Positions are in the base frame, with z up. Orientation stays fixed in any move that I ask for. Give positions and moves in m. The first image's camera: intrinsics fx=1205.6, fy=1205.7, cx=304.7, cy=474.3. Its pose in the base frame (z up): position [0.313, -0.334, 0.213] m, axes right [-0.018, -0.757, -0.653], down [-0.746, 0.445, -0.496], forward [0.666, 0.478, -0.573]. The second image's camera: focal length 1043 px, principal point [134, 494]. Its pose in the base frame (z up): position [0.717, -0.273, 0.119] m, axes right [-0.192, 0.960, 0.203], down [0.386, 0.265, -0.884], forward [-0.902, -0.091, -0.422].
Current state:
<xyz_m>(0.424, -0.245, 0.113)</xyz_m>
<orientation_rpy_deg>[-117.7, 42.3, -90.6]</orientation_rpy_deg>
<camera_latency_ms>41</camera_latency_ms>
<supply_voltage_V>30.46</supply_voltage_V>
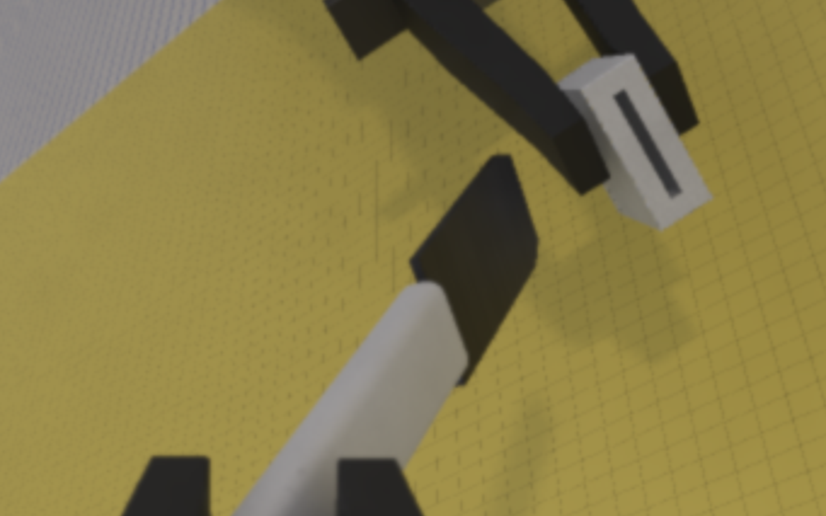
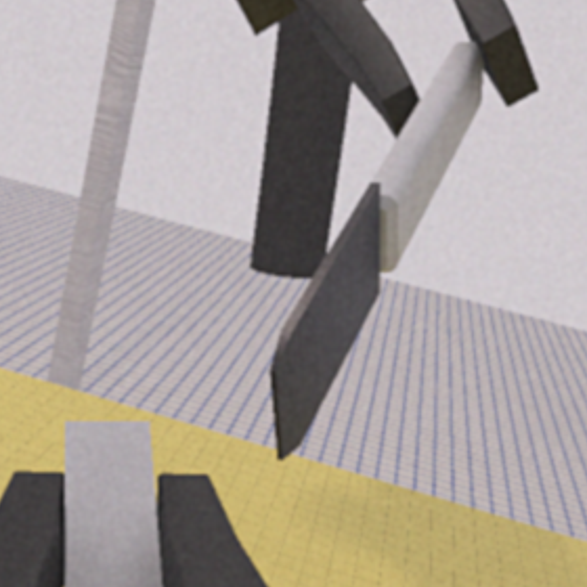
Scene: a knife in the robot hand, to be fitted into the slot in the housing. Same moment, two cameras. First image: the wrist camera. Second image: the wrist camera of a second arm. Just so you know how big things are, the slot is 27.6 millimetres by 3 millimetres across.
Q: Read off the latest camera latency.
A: 41 ms
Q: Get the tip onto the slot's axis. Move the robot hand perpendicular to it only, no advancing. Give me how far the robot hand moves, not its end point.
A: (0.005, -0.029, -0.012)
